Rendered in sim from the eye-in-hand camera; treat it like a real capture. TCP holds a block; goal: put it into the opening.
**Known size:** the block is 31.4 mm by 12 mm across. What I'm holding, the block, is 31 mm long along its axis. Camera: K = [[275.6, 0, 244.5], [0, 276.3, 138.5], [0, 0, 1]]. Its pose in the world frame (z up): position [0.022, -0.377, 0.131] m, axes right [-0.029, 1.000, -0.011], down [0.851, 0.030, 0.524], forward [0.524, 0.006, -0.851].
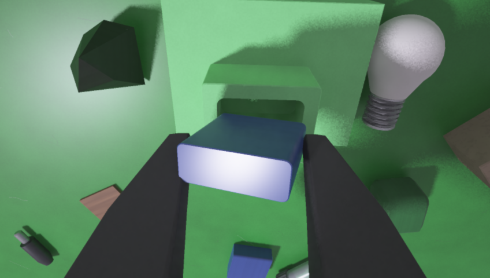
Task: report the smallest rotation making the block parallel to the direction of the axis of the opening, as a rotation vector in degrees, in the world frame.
[-18, 10, 0]

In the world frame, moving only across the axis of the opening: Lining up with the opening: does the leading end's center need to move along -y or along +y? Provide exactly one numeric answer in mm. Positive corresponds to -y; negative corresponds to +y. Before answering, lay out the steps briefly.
Move right ≈ 0.1 mm, along [-0.13, 0.99, 0.00]
Move to the far side ≈ -1.1 mm, along [0.99, 0.13, 0.00]
y: 0.1 × 0.99 + -1.1 × 0.13 = 0.0 mm
Answer: 0.0

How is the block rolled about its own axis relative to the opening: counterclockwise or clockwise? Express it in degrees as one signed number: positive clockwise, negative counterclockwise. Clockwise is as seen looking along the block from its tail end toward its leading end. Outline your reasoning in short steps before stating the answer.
Across its leading end, its midline runs from (220, 127) to (305, 139)
Matched to the opening, that would run from (220, 126) to (304, 140)
So it's rolled about 1° counterclockwise
Answer: -1

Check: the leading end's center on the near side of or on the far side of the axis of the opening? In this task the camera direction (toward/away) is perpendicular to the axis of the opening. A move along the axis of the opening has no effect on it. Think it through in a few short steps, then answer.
Leading end at (260, 133), opening at (260, 116)
Gap along the axis ≈ 11.4 mm
Pushed straight in, it lands at (259, 118)
Its miss has a component of 2.5 px to the far side
Scale that way ≈ 2.27 px/mm
Offset = 2.5 / 2.27 = 1.1 mm
Answer: Far side

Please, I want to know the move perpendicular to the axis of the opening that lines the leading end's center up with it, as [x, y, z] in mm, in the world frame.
[-1.1, 0.0, 0.0]

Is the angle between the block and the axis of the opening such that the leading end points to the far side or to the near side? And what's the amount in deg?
Far side, 12°

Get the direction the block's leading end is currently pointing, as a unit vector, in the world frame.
[0.16, 0.30, -0.94]

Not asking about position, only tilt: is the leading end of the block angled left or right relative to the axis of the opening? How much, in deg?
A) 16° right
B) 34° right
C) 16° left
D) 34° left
A

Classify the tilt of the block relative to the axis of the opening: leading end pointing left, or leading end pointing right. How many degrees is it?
Right, 16°
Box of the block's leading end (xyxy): [220, 112, 307, 155]
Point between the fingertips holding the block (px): (247, 137)
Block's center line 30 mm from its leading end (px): (231, 170)
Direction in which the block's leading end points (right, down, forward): [0.31, -0.34, 0.89]
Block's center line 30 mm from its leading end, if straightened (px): (265, 190)
